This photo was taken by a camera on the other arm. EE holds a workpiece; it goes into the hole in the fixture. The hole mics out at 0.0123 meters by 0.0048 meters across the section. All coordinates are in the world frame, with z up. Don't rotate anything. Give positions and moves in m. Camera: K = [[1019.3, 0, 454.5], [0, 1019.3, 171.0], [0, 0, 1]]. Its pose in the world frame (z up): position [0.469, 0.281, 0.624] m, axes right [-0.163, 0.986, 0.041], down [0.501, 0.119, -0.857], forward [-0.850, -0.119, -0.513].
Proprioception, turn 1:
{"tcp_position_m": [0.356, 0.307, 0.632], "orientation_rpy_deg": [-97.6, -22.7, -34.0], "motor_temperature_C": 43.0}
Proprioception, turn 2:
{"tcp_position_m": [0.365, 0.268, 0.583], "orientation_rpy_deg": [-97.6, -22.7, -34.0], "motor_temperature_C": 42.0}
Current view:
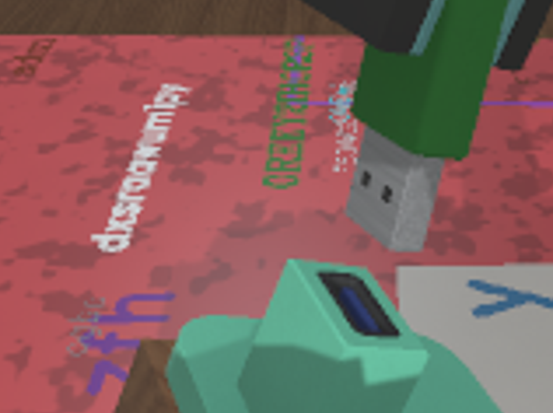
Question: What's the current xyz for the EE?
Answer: [0.365, 0.268, 0.583]
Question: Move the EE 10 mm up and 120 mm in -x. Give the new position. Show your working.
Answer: Now at [0.365, 0.268, 0.583]
Move by [-0.120, 0.000, 0.010]
x: 0.365 - 0.120 = 0.245
y: 0.268 + 0.000 = 0.268
z: 0.583 + 0.010 = 0.593
Answer: [0.245, 0.268, 0.593]
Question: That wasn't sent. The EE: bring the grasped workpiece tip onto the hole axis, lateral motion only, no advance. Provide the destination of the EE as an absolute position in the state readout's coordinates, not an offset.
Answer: [0.360, 0.268, 0.582]
